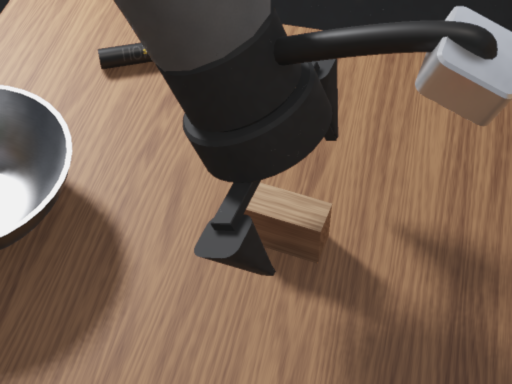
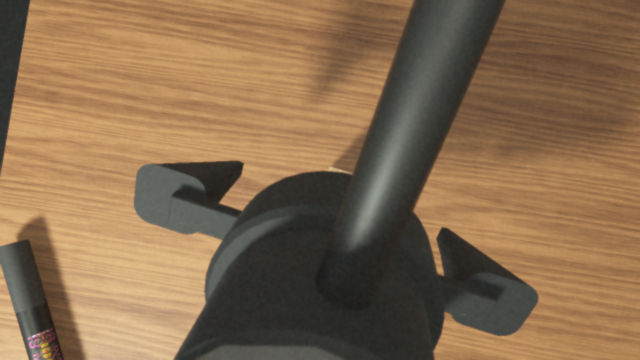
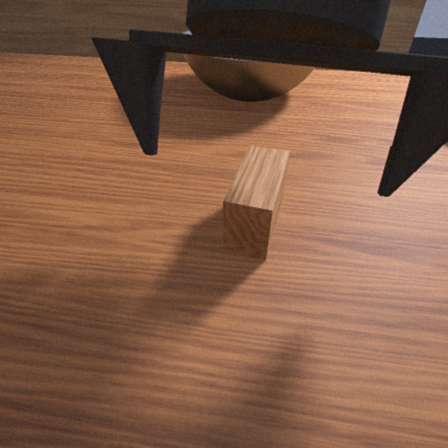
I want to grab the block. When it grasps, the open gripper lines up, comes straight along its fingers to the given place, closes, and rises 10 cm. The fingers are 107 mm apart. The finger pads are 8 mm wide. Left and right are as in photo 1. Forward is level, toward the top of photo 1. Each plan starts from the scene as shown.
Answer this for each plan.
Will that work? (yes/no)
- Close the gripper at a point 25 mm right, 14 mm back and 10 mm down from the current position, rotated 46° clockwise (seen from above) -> no
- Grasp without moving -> no
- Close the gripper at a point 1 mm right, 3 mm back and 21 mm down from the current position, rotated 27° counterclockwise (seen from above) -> yes
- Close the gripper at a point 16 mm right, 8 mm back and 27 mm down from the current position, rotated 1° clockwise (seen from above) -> yes
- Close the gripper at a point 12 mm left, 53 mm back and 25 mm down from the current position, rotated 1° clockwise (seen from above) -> no
